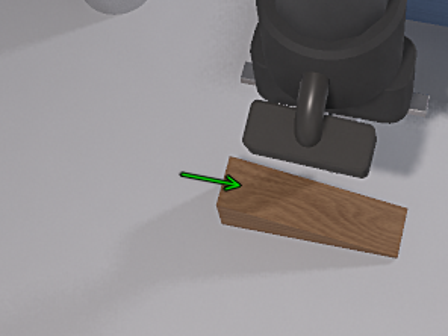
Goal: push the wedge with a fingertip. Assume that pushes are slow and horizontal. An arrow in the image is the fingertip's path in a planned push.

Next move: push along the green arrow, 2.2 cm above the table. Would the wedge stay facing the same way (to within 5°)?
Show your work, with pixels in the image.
The push goes from (182, 174) to (238, 185).
In the image, it goes mostly right.
The center of mass is at (290, 206). Projected to the push's height, it's at (289, 198).
The push's line passes through the center of mass.
Pushing right, through the center of mass, slides it with almost no turn.
Answer: Yes
